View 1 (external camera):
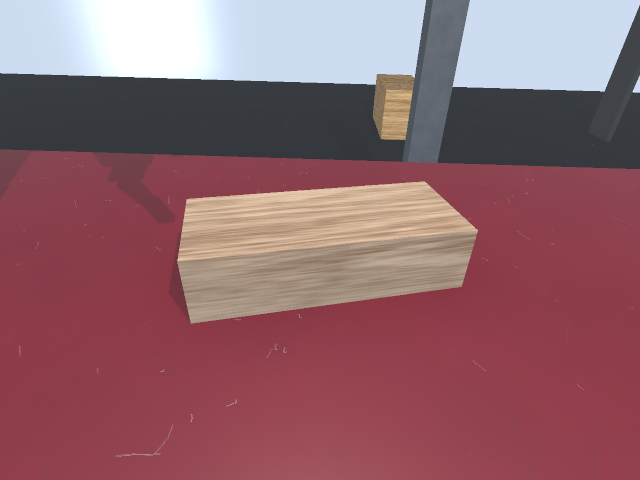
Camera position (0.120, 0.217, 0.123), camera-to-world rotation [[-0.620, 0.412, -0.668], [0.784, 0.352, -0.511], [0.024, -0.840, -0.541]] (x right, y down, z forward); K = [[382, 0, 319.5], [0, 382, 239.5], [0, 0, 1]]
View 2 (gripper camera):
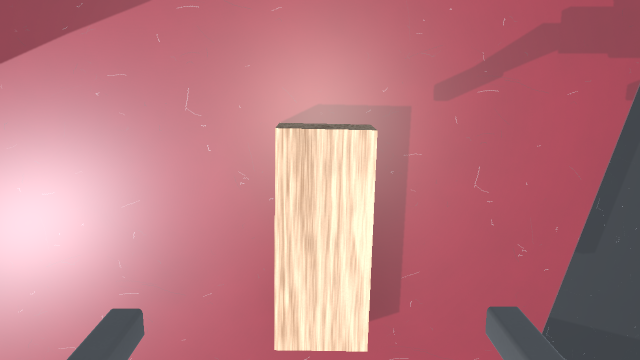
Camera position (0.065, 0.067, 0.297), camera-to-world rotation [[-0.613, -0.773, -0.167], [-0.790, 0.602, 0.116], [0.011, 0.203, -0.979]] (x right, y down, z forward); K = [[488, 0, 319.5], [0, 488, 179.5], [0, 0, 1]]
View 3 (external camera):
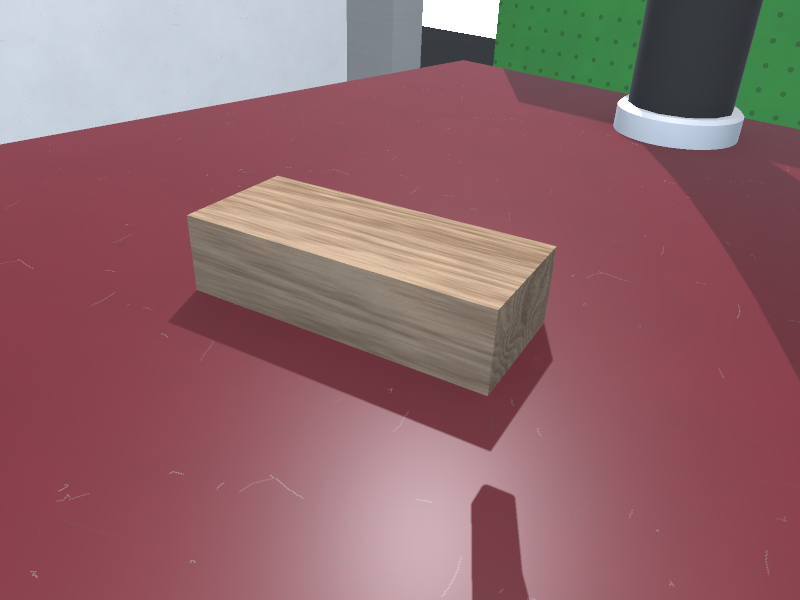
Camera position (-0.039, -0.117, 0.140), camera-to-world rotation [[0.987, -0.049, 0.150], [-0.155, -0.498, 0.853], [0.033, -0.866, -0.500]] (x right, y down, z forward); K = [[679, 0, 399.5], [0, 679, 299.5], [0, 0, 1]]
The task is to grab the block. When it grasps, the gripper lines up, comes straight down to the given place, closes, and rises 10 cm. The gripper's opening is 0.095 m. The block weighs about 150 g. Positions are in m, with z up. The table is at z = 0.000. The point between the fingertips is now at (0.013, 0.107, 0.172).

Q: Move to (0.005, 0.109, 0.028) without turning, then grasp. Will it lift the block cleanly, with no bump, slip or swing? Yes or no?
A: Yes

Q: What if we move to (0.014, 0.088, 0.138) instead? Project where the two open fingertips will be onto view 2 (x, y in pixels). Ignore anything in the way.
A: (218, 239) and (495, 237)

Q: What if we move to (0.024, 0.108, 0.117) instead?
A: (173, 233) and (420, 232)

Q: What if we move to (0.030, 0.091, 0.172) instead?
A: (148, 242) and (501, 240)

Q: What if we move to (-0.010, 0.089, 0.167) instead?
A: (247, 335) and (571, 333)

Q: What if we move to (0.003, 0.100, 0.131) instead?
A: (215, 277) and (477, 275)

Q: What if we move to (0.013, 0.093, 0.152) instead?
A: (200, 264) and (501, 262)

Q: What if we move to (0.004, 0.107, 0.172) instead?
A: (166, 346) and (503, 344)
